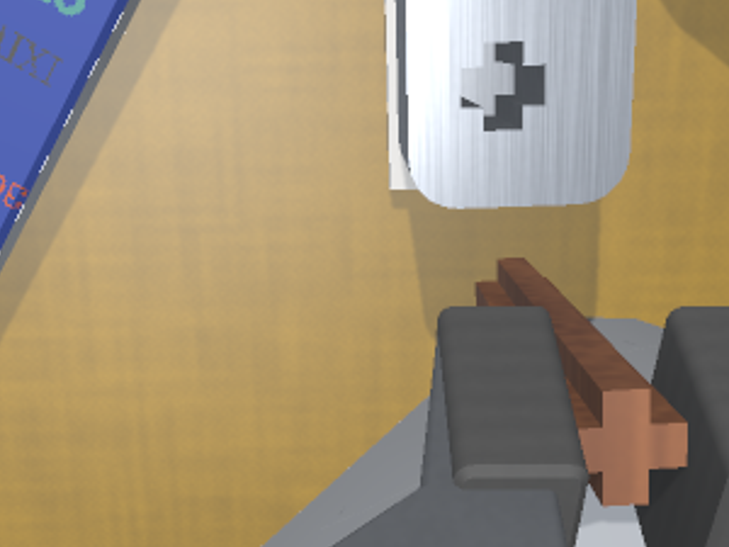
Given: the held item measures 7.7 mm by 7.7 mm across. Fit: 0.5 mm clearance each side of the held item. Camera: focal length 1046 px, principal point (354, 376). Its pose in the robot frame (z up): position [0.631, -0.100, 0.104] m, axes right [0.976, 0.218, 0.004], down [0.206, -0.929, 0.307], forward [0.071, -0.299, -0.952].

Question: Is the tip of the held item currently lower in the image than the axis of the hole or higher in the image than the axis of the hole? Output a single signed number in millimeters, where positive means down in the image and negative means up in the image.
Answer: 22

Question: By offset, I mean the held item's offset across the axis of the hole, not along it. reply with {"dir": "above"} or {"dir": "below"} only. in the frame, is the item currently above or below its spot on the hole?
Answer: {"dir": "below"}

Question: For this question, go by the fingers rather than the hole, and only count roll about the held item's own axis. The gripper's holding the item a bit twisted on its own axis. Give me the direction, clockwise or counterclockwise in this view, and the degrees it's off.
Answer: Counterclockwise, 3.7°

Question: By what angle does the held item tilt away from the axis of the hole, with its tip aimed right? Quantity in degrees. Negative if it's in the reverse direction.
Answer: 0.2

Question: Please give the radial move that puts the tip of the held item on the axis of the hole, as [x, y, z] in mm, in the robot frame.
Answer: [-6.4, 20.8, 0.0]

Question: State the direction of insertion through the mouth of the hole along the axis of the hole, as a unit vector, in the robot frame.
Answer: [0.00, 0.00, -1.00]

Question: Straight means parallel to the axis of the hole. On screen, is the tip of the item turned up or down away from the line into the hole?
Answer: down

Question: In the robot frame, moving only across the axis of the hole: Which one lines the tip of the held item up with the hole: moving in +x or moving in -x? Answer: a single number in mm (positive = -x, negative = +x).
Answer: 6

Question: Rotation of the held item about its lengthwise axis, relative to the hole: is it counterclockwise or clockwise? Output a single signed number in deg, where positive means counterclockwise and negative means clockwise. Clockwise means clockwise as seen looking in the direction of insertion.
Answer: 1.7

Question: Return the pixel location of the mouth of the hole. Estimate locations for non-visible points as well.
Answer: (503, 86)

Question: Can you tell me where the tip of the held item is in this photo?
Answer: (510, 292)

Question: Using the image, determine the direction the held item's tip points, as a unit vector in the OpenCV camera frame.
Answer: [0.00, -0.27, 0.96]

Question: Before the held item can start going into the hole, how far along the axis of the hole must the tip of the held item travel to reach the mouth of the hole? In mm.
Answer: Can't tell exactly from nearly end-on: probably 0 to 7 mm. A look from the side would help.

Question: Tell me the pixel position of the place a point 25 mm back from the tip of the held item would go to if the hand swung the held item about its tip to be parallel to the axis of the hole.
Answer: (553, 359)

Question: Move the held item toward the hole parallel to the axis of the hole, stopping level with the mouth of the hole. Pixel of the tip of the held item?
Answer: (510, 292)

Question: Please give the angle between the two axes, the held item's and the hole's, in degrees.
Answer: 2.1
